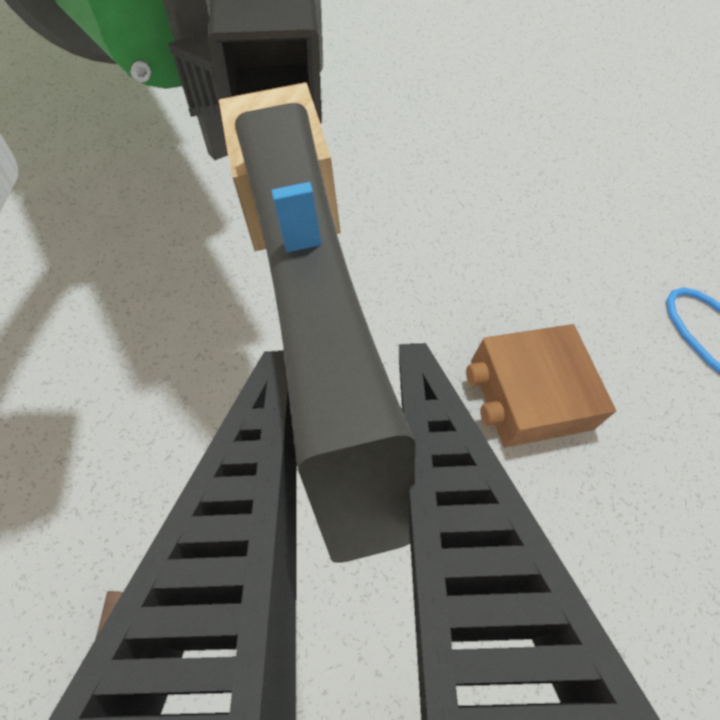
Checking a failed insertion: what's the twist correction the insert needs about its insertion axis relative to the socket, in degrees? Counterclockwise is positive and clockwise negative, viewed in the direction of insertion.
-5°

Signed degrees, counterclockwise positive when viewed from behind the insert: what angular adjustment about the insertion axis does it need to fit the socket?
-5

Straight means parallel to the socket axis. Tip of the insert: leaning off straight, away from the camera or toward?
Away

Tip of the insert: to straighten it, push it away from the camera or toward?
Toward

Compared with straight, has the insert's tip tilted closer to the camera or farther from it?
Farther from the camera.

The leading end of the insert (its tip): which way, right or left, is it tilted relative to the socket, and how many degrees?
Left, 7°

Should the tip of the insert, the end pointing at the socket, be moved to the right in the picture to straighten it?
Yes
